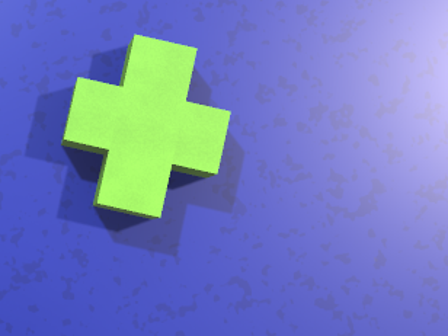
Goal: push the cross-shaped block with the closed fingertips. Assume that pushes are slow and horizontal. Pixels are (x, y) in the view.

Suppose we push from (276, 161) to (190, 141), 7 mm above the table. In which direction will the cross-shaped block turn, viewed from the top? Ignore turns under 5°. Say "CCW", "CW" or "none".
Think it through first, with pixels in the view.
In the view, it goes mostly left.
The center of mass is at (143, 128).
The push's line passes through the center of mass.
Pushing left, through the center of mass, slides it with almost no turn.
Answer: none
